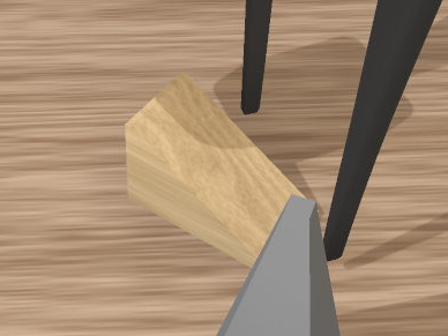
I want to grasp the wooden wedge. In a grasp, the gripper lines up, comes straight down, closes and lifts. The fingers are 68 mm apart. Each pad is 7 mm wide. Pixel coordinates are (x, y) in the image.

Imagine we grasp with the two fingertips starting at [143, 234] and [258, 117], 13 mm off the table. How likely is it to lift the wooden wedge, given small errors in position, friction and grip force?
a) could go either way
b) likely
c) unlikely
b
